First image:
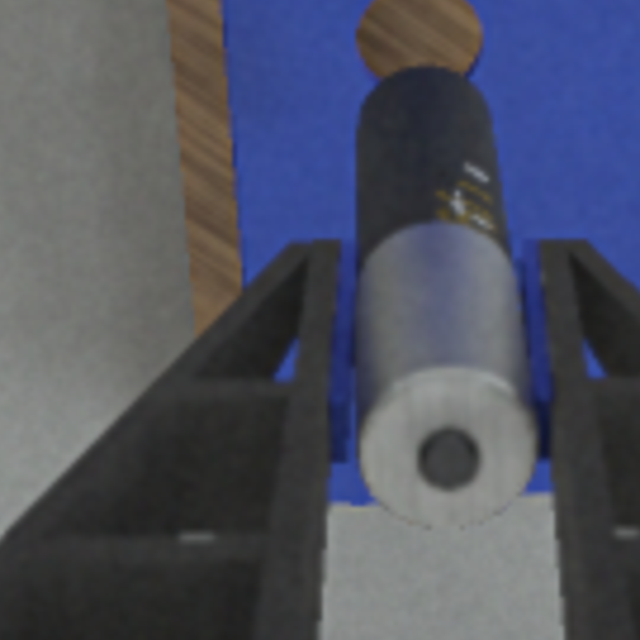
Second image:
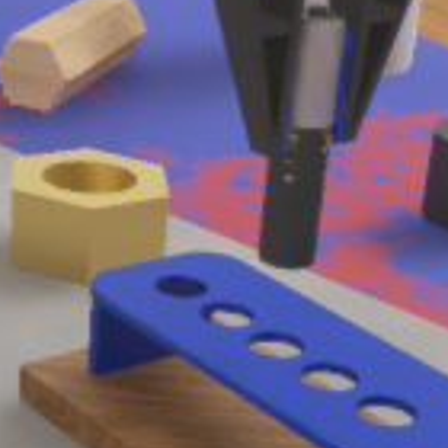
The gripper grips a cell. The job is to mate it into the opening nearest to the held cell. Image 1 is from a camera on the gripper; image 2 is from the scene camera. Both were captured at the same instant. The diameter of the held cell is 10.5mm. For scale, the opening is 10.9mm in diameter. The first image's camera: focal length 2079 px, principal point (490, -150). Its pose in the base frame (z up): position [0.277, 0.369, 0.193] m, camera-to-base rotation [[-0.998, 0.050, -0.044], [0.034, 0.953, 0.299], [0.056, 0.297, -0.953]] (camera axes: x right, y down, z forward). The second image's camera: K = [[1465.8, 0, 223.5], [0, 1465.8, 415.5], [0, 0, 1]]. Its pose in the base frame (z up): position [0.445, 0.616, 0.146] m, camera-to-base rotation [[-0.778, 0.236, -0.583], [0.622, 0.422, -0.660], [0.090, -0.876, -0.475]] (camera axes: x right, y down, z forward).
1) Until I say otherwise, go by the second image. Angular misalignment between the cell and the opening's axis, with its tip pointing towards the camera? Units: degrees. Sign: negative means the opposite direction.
0
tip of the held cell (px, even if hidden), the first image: (424, 126)
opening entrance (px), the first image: (419, 42)
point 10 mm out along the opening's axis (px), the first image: (422, 90)
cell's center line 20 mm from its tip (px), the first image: (433, 250)
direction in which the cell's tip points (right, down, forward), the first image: [-0.06, -0.29, 0.95]
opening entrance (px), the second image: (275, 344)
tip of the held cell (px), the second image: (285, 259)
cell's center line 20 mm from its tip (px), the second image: (298, 153)
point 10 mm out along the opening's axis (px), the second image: (281, 294)
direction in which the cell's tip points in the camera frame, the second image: [-0.09, 0.88, 0.47]
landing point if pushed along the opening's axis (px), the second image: (275, 343)
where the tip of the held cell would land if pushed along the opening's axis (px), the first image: (419, 41)
